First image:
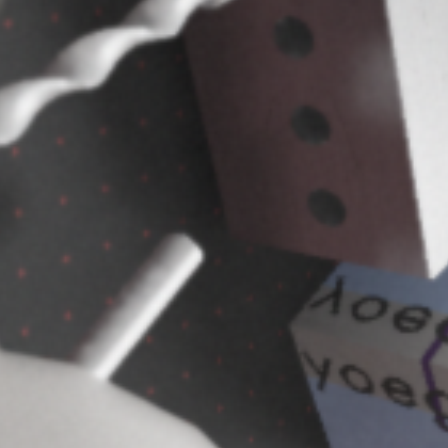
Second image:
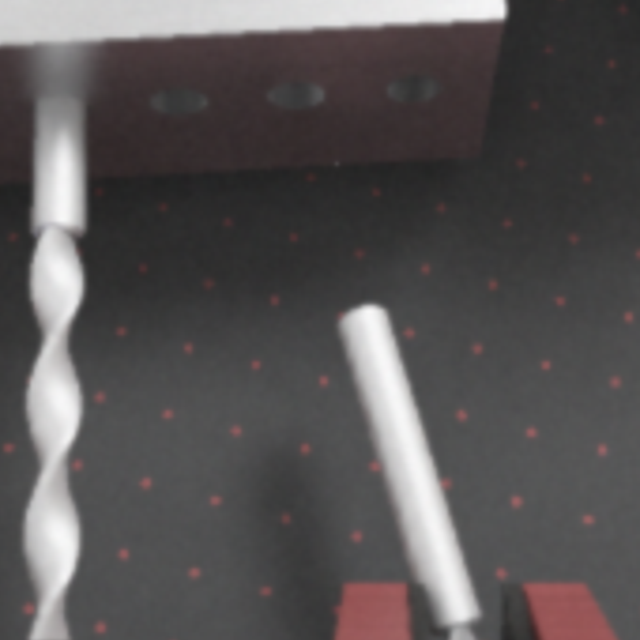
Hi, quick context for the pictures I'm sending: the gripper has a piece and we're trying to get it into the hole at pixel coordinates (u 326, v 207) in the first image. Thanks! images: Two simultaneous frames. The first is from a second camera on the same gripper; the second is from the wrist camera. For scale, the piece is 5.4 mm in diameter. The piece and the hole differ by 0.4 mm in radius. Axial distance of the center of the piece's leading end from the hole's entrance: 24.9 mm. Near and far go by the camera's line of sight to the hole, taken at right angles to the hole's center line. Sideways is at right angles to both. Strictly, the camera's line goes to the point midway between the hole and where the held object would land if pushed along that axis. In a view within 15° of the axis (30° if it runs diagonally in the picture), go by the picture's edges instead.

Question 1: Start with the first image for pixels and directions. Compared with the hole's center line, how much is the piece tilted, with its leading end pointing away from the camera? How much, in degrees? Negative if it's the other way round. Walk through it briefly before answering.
If it were straight, the piece would be seen about 52° from end-on
It's seen about 60° from end-on
Its back end leans 60 - 52 = 8° away from the camera, so its leading end points toward the camera
So: -8
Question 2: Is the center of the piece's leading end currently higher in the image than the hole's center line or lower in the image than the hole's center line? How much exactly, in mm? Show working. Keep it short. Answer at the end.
Leading end at [185, 245], hole at [326, 207]
Gap along the axis ≈ 24.9 mm
Pushed straight in, it lands at [291, 158]
Its miss has a component of 60.6 px up in the image
Scale that way ≈ 7.21 px/mm
Offset = 60.6 / 7.21 = 8.4 mm
So: 8.4 mm higher
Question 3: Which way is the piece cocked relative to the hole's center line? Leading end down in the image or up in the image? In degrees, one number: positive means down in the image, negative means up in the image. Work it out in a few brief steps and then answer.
Leading end at [185, 245]
20 mm back along its center line: [96, 355]
If it were straight, that would be at [85, 328]
The difference has a component of 27.4 px down in the image
At about 8.33 px/mm, that's 27.4 / 8.33 = 3.3 mm
Its back end leans asin(3.3 / 20) = 9° that way, so its leading end points up in the image
So: -9
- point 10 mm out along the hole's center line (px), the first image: [287, 243]
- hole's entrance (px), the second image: [414, 89]
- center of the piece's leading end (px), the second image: [360, 314]
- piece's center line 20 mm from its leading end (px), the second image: [413, 489]
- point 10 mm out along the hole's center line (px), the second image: [420, 170]
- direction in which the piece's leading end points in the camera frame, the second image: [-0.28, -0.91, 0.31]
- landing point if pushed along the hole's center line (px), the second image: [347, 109]
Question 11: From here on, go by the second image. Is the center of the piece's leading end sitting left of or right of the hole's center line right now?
left
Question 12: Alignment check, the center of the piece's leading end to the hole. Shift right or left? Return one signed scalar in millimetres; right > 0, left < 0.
7.7
